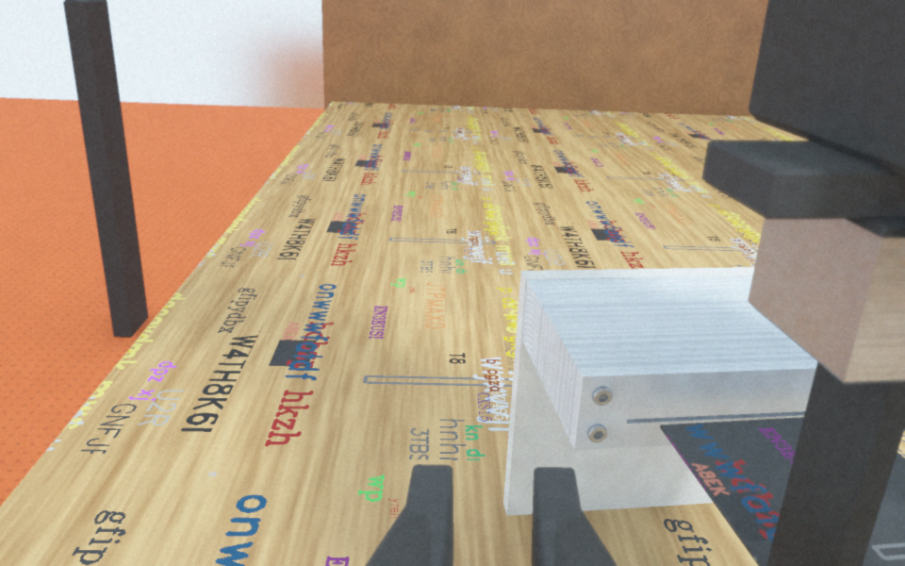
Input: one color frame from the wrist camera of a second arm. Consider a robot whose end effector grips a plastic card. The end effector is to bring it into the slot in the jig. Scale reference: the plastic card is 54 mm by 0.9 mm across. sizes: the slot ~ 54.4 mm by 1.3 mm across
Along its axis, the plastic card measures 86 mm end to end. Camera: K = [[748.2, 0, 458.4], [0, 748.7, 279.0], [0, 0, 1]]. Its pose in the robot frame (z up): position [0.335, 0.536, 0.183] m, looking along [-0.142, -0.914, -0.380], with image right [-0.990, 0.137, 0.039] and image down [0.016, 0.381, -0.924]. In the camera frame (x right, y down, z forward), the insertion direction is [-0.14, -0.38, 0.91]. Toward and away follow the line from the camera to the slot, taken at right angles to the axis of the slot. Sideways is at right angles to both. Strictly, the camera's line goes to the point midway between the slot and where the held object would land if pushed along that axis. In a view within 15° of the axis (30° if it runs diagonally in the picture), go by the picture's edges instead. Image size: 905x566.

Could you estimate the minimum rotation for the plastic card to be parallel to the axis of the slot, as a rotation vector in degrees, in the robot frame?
[-1, 0, -1]
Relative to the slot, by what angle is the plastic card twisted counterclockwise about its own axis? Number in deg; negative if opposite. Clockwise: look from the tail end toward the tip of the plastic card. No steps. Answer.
0
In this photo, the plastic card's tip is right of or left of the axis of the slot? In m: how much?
Right, 0.0062 m
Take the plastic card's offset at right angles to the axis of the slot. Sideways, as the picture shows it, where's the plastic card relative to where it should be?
Too far right
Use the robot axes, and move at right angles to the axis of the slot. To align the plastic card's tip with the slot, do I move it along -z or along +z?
-z
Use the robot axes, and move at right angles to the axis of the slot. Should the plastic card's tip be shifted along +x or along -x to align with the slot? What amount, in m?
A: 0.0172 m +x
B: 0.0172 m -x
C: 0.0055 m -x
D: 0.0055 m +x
D
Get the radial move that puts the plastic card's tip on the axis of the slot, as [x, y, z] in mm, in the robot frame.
[5.5, 0.0, -3.2]
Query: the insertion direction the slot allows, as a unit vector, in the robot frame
[0.00, -1.00, 0.00]
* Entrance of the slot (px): (723, 417)
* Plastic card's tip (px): (758, 420)
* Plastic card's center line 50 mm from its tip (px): (888, 558)
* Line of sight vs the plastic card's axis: 44 degrees
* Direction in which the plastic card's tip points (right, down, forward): [-0.15, -0.37, 0.92]
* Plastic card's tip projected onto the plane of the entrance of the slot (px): (745, 406)
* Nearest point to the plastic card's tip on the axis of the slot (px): (736, 431)
